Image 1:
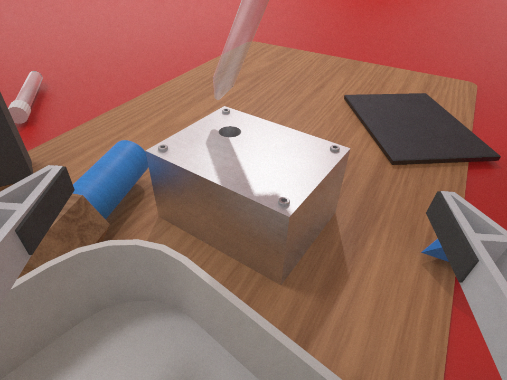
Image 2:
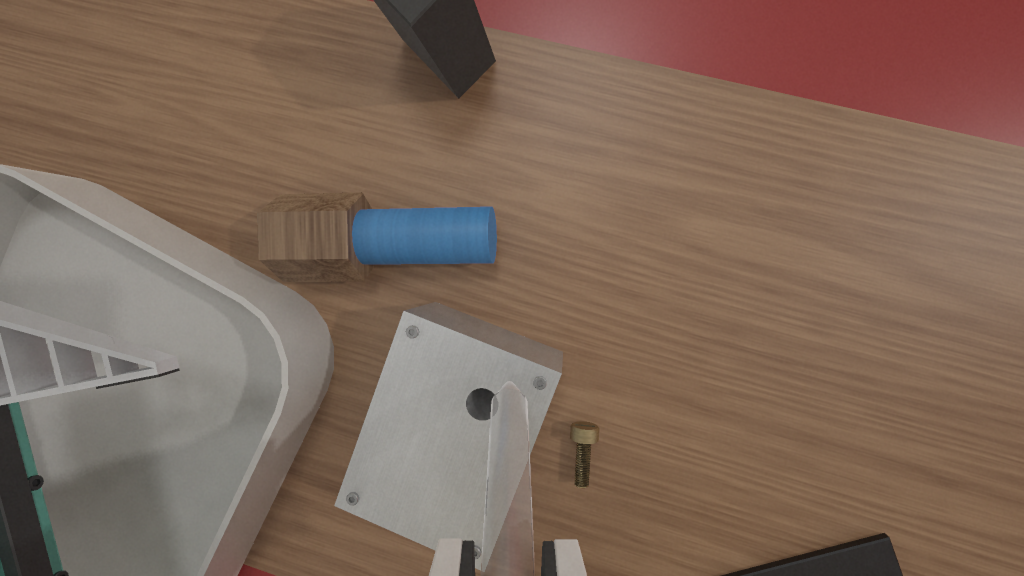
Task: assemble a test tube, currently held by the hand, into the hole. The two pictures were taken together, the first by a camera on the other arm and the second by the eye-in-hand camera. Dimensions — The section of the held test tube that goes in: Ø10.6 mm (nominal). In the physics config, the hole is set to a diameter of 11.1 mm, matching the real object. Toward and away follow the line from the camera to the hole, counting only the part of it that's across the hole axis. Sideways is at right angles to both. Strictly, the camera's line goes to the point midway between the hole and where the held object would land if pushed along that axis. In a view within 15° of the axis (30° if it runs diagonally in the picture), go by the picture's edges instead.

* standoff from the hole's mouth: 11.4 mm
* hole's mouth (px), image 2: [482, 404]

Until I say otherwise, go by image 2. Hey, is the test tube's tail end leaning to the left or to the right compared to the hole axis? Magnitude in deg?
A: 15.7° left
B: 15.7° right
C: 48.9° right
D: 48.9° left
B

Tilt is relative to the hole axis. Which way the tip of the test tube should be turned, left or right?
It should be turned to the right.

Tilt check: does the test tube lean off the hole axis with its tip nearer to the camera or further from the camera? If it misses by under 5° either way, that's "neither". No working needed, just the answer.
nearer

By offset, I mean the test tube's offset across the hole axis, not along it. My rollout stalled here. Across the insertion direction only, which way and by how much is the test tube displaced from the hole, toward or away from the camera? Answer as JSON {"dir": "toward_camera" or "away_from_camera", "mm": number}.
{"dir": "toward_camera", "mm": 13.7}

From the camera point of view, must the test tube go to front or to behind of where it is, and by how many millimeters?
To behind, 13.7 mm
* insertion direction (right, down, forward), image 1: [-0.03, 0.78, 0.63]
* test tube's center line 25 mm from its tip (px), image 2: [509, 440]
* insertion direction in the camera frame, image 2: [0.12, -0.05, 0.99]
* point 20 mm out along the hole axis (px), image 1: [229, 92]
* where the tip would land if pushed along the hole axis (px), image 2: [513, 376]
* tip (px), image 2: [509, 384]
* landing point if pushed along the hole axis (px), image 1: [217, 119]
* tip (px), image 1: [216, 98]
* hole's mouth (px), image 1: [229, 131]
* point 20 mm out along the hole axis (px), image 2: [470, 423]

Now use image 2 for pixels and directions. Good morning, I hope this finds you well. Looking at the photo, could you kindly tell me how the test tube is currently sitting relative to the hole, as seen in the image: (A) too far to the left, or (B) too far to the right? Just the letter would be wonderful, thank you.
B

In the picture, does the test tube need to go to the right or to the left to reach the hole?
It needs to go to the left.

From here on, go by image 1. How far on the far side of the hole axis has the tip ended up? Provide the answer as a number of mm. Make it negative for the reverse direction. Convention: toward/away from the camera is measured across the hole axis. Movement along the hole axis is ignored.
+13.2
